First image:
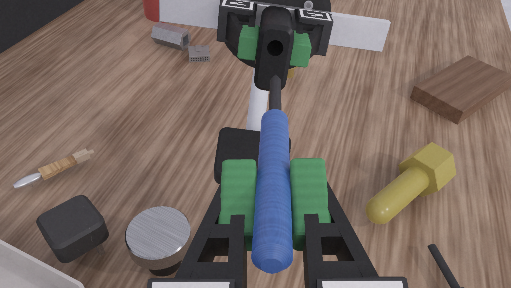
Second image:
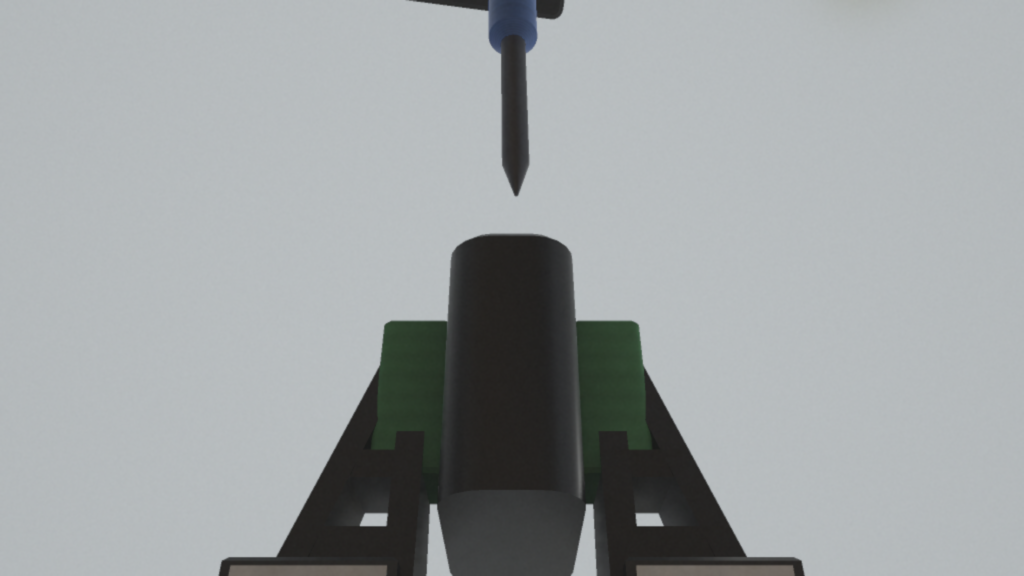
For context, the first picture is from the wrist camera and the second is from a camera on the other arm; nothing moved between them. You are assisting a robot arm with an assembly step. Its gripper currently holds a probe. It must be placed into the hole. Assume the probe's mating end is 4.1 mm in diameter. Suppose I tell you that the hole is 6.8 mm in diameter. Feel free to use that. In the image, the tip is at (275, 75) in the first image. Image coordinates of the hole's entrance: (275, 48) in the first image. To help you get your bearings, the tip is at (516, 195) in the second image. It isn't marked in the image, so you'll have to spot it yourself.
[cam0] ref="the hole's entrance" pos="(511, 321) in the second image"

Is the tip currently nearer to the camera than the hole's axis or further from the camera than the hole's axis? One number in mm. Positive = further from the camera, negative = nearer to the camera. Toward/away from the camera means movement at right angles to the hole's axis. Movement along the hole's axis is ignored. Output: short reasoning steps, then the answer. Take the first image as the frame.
The first image: tip at (275, 75), hole at (275, 48)
The second image: tip at (516, 195), hole at (511, 321)
Let g be the gap along the axis, d the offset away from the first image's camera, and s the offset to the right in the first image
s ≈ 0.0 mm
In the first image it looks 9.9 mm out along the axis: 0.32 g + 0.95 d = 9.9
In the second image it looks 18.3 mm out along the axis: 0.83 g + 0.54 d - 0.09 s = 18.3
Solving: g = 19.6 mm, d = 3.8 mm
=> +3.8
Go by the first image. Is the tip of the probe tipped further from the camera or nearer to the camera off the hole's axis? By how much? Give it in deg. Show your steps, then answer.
Tip at (275, 75)
50 mm back along its center line: (274, 147)
If it were straight, that would be at (277, 145)
The difference has a component of 2.6 px further from the camera
At about 3.08 px/mm, that's 2.6 / 3.08 = 0.8 mm
Its tail end leans asin(0.8 / 50) = 1° that way, so its tip points nearer to the camera
=> Nearer, 1°
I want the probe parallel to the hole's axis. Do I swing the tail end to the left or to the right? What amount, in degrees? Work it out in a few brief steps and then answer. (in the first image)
Tip at (275, 75)
50 mm back along its center line: (274, 147)
If it were straight, that would be at (277, 145)
The difference has a component of 2.8 px to the left
At about 3.63 px/mm, that's 2.8 / 3.63 = 0.8 mm
Its tail end leans asin(0.8 / 50) = 1° that way, so its tip points to the right
=> Right, 1°
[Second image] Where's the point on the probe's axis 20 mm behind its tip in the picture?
(514, 99)
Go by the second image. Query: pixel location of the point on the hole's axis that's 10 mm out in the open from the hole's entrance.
(511, 262)
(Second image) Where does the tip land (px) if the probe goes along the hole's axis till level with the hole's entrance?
(516, 305)
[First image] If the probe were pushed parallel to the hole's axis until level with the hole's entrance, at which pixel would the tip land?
(275, 57)
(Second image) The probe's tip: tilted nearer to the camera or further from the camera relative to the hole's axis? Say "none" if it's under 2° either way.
none
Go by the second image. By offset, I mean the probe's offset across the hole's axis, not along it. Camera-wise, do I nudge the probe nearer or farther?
farther
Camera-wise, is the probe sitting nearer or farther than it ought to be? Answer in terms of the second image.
nearer
